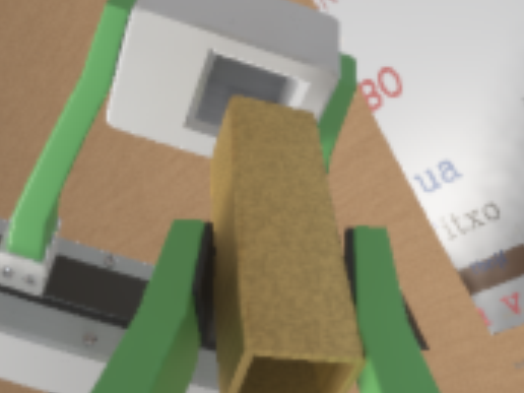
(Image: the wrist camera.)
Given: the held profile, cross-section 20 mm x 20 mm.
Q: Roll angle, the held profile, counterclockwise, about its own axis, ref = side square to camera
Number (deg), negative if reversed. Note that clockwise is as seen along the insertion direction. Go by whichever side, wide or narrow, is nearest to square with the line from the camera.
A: -20
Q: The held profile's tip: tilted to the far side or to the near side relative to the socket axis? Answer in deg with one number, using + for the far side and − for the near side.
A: 4
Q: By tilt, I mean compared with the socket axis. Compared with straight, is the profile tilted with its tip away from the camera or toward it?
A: It's tilted with its tip away from the camera.
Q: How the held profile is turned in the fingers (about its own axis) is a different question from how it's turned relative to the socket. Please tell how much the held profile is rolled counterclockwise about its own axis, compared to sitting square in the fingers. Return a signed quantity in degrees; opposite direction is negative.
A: -18
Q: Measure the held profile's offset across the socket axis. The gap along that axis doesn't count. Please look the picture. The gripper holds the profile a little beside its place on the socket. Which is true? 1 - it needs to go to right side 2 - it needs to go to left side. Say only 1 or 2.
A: 2
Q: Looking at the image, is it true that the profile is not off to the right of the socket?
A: No
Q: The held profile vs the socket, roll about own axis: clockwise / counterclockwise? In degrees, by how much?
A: Counterclockwise, 2°
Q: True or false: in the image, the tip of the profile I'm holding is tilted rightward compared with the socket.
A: False
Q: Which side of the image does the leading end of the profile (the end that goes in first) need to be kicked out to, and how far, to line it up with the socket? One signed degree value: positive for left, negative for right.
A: -8°
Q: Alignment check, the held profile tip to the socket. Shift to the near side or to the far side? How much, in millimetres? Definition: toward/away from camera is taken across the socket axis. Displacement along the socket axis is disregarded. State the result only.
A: Near side, 0.5 mm
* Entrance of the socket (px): [244, 105]
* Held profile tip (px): [262, 138]
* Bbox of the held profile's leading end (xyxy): [209, 93, 317, 178]
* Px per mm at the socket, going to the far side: 3.3
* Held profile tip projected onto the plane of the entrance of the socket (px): [266, 110]
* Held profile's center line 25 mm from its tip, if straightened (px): [251, 218]
